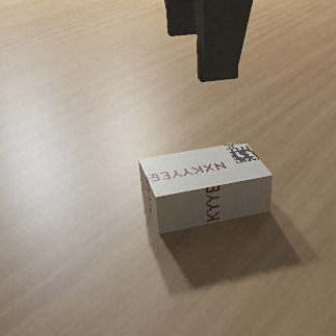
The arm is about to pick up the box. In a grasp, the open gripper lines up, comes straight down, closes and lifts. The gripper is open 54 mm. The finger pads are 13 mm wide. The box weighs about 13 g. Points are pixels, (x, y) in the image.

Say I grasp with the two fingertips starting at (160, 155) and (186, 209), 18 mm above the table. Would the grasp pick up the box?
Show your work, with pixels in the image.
Way in: clear.
The fingers overlap it by 4 mm from their tips.
Width at the pads: 37 mm
Once gripped, the pads press on it head-on.
Weight: about 13 g
Center of mass: (204, 185), 17 mm horizontally from the middle of where it's gripped
The pads can hold that.
Answer: Yes
